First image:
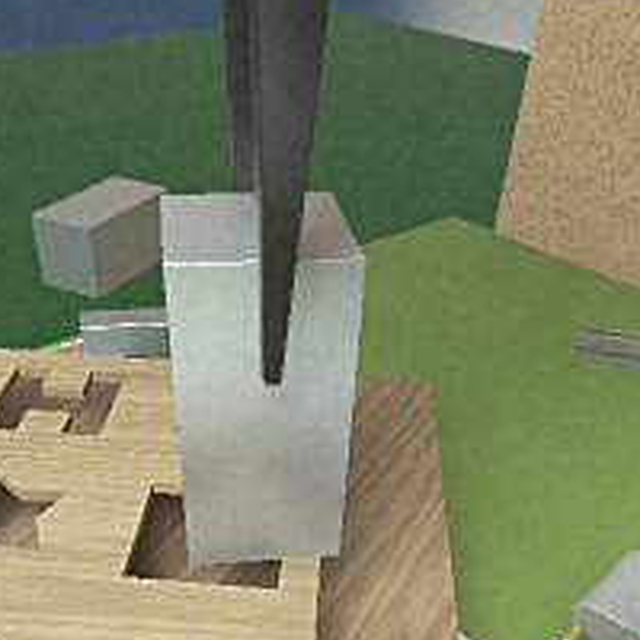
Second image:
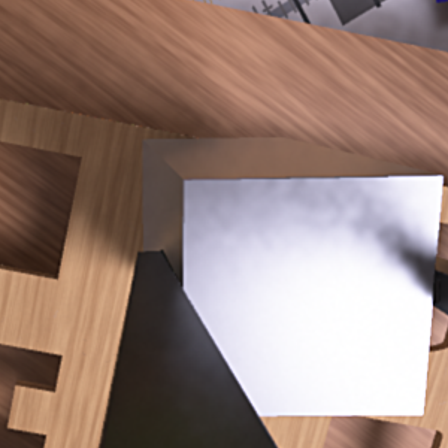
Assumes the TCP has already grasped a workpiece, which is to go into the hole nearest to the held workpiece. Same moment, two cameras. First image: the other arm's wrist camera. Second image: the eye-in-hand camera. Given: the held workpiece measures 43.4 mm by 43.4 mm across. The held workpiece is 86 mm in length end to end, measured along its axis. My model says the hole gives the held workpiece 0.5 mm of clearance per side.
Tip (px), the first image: [257, 513]
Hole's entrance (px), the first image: [211, 532]
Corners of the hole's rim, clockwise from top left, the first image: [152, 482], [289, 492], [278, 589], [121, 577]
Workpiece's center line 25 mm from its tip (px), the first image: [256, 445]
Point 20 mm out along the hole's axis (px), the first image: [208, 478]
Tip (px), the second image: [211, 206]
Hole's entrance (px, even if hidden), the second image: [227, 249]
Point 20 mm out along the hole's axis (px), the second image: [243, 267]
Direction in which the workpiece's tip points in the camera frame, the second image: [0.01, -0.17, 0.99]
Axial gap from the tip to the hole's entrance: 1 mm
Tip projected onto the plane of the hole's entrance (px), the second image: [210, 205]
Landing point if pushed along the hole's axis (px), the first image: [257, 517]

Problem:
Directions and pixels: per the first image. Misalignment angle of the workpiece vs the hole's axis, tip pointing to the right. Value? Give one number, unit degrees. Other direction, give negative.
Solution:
1

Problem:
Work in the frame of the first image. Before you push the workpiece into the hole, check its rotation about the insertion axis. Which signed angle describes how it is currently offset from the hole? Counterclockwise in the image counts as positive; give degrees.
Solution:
+12°

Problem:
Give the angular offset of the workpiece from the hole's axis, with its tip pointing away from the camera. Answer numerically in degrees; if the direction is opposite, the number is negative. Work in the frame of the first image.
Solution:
0

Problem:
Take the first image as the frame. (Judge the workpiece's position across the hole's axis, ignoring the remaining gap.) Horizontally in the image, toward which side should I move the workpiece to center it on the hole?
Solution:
The left.

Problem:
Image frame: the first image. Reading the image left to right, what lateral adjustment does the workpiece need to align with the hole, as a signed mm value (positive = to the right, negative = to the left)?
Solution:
-14 mm

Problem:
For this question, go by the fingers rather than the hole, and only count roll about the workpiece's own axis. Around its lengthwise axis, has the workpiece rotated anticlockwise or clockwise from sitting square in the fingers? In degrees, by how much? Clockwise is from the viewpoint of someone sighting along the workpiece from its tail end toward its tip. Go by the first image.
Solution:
Clockwise, 1 degree

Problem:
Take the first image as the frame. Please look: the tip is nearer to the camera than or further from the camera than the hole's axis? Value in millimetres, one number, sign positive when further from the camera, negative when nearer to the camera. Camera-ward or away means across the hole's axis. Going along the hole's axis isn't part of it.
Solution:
7
